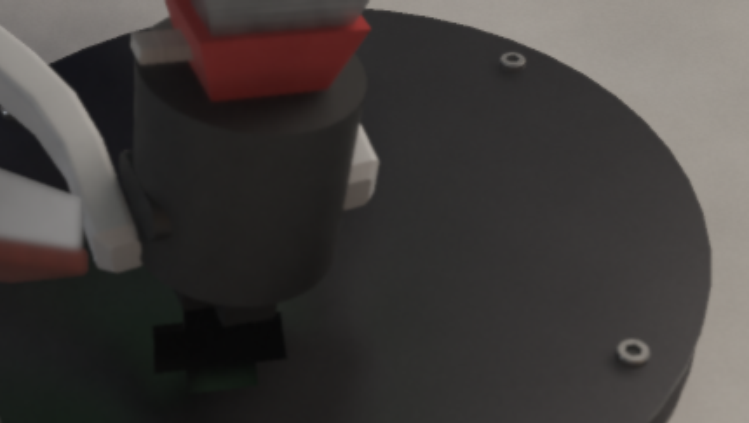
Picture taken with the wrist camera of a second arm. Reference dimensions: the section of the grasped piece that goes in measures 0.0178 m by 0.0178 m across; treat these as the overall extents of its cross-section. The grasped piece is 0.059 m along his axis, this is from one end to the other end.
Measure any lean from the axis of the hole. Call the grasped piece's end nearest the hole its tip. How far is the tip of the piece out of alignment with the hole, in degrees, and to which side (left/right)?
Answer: 10 degrees, left
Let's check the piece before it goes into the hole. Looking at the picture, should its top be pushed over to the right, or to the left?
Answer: Left
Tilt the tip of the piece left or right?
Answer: Right
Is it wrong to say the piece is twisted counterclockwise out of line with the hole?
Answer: No
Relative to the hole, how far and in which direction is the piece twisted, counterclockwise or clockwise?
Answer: It's twisted 16° counterclockwise.
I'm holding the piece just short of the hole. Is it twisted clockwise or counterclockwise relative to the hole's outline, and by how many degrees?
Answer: Counterclockwise, 16 degrees.
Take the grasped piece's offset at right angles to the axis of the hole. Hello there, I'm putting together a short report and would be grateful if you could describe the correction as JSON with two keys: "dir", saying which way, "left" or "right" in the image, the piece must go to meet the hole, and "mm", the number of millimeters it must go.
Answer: {"dir": "left", "mm": 2.8}
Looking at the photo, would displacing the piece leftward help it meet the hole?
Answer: Yes
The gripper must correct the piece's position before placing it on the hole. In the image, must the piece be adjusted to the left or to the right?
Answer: To the left
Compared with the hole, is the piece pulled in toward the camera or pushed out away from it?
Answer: Pushed out
